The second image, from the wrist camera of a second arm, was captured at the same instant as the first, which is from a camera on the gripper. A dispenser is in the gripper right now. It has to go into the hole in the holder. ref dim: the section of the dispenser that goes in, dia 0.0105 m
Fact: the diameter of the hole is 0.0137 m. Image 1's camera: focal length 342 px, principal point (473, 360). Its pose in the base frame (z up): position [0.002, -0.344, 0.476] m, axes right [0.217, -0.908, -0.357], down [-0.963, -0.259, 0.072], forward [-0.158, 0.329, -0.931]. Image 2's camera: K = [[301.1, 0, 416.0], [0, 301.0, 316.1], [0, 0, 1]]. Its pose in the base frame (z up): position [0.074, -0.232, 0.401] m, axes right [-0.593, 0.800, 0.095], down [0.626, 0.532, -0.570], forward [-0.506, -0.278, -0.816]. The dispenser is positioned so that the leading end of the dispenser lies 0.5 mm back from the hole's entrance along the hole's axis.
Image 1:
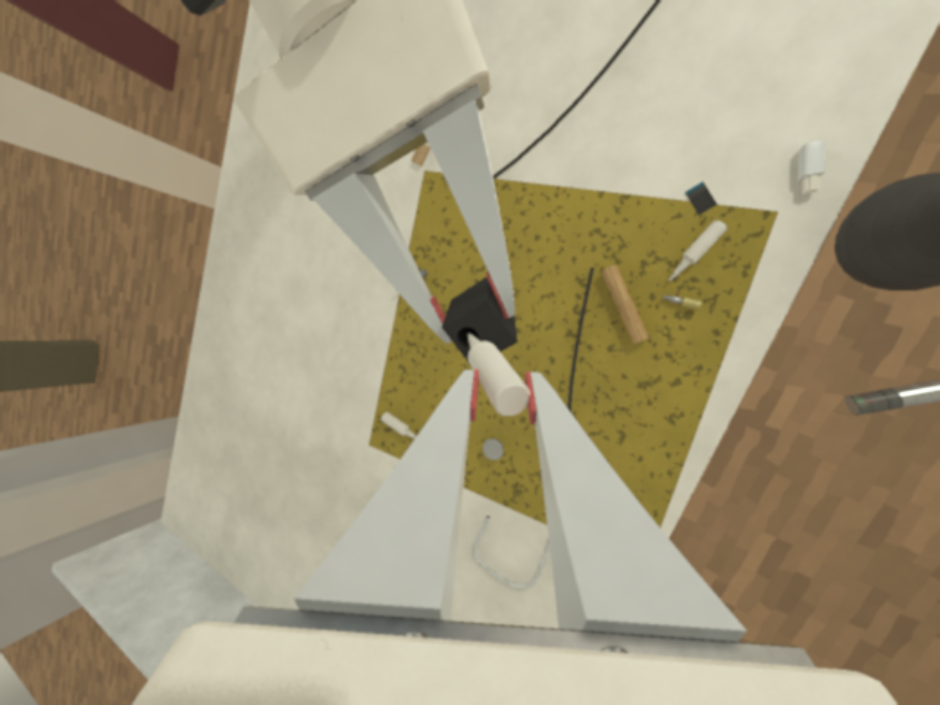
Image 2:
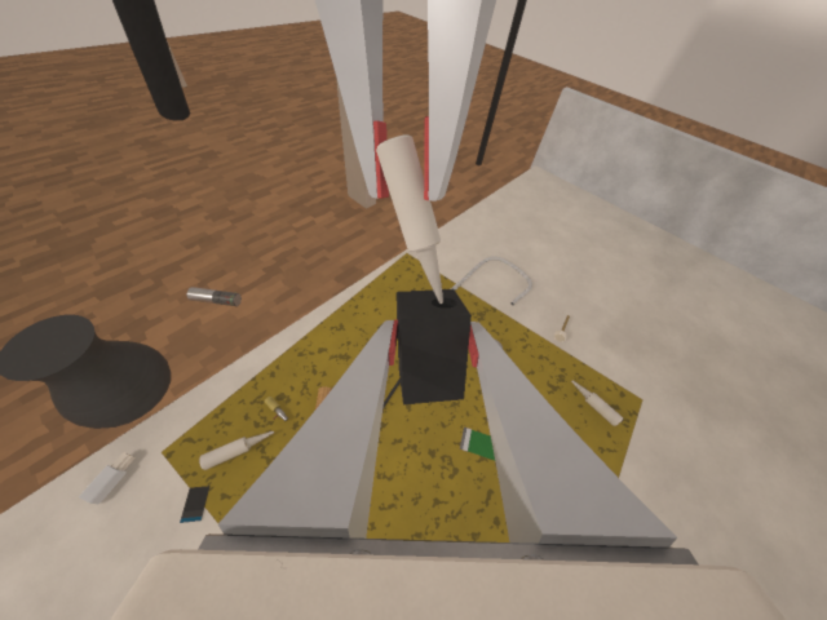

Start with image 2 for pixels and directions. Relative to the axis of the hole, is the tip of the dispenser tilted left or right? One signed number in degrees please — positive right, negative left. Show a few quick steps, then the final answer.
Tip at (441, 302)
50 mm back along its center line: (412, 203)
If it were straight, that would be at (445, 198)
The difference has a component of 33.7 px left
At about 2.21 px/mm, that's 33.7 / 2.21 = 15.2 mm
Its back end leans asin(15.2 / 50) = 18° that way, so its tip points right
Answer: 18

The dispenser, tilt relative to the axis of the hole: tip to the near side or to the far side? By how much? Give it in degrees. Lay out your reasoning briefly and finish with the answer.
If it were straight, the dispenser would be seen about 67° from end-on
It's seen about 72° from end-on
Its back end leans 72 - 67 = 5° to the far side, so its tip points to the near side
Answer: 5° to the near side

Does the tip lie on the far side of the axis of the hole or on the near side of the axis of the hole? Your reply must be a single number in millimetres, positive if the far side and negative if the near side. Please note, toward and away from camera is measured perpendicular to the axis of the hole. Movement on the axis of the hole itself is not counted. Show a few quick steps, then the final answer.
Image 2: tip at (441, 302), hole at (444, 302)
Image 1: tip at (469, 335), hole at (467, 337)
Let g be the gap along the axis, d the offset away from image 2's camera, and s the offset to the right in image 2
s ≈ -1.5 mm
In image 2 it looks 0.1 mm out along the axis: 0.92 g + 0.4 d = 0.1
In image 1 it looks -1.2 mm out along the axis: 0.43 g + 0.77 d + 0.47 s = -1.2
Solving: g = 0.5 mm, d = -0.9 mm
Answer: -0.9
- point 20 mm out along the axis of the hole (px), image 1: (465, 351)
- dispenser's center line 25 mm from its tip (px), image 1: (480, 351)
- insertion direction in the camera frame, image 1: [0.06, -0.48, 0.87]
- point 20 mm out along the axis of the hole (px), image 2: (446, 265)
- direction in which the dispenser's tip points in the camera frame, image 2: [0.30, 0.90, 0.33]
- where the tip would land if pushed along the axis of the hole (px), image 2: (441, 303)
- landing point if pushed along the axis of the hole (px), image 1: (469, 335)

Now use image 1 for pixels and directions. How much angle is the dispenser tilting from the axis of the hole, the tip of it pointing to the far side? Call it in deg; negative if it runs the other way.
6

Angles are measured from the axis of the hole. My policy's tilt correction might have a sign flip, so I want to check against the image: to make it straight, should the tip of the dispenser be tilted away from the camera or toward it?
The tip should be tilted toward the camera.
